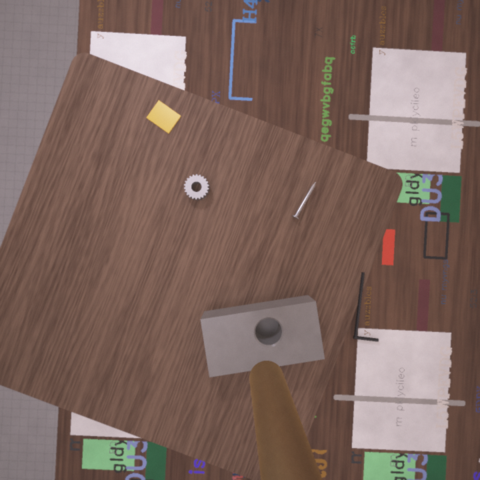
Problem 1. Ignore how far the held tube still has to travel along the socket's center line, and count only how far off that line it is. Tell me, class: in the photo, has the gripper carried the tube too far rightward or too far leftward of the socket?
It has carried it too far leftward.
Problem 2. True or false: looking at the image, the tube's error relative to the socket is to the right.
False
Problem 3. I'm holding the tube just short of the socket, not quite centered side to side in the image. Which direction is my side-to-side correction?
Rightward.
